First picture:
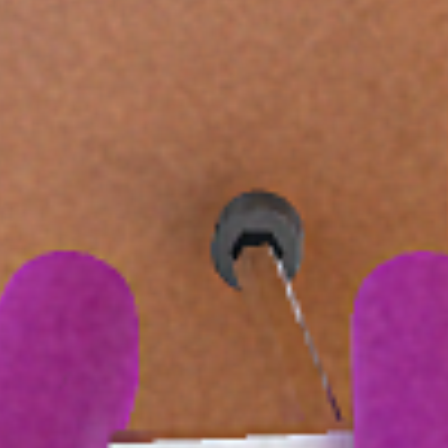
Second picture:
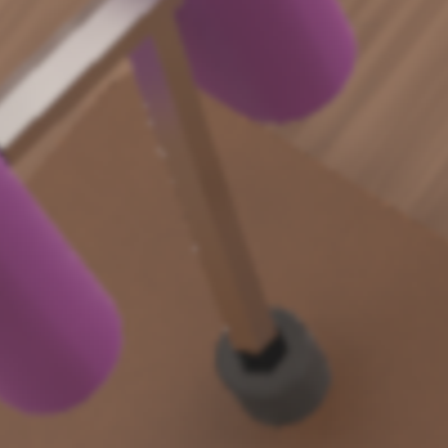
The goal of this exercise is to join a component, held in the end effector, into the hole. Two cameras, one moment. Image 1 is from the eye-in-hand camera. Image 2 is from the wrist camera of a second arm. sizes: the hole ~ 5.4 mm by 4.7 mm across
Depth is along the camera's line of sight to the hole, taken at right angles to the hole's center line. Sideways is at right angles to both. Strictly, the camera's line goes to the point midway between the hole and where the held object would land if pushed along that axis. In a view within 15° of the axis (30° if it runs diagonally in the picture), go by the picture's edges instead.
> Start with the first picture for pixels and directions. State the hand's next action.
Swing the component's back end 9 degrees left, pivoting on its tip. Then slide it straight in.
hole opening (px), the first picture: [256, 252]
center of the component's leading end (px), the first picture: [256, 264]
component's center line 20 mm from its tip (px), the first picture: [281, 335]
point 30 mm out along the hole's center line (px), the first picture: [241, 353]
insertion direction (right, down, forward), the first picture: [0.04, -0.16, 0.99]
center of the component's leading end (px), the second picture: [251, 331]
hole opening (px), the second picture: [261, 350]
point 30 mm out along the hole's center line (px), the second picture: [149, 189]
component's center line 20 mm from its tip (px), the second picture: [205, 202]
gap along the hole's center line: 4 mm
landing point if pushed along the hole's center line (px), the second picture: [264, 349]
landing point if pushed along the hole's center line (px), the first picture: [258, 253]
